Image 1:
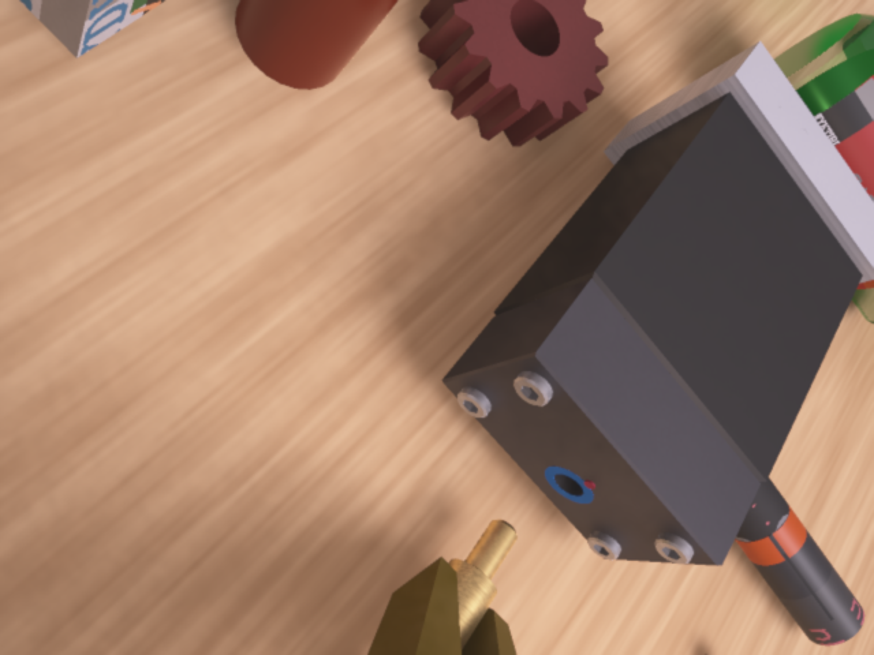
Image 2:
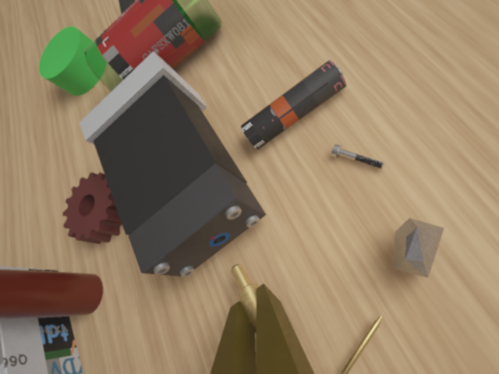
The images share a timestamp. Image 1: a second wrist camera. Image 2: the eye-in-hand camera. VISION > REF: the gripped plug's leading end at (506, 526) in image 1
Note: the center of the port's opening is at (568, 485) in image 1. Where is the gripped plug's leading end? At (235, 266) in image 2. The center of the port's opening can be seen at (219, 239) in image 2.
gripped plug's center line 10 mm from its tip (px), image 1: (476, 572)
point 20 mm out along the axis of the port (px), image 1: (510, 576)
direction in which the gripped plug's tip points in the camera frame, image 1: [0.56, -0.65, 0.51]
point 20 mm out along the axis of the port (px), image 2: (241, 281)
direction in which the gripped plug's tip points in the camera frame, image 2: [-0.46, -0.73, 0.50]
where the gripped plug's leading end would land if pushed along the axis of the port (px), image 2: (223, 244)
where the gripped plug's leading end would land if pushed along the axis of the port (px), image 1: (538, 478)

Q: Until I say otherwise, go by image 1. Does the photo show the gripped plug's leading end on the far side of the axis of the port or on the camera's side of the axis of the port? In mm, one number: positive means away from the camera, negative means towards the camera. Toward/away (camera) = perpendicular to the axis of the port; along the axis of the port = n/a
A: 4.8

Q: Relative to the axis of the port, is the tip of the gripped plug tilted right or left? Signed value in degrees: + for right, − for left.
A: 0

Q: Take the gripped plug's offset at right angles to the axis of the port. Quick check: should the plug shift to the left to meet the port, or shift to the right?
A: It should shift to the right.

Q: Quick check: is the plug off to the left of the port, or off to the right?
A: It's off to the left.
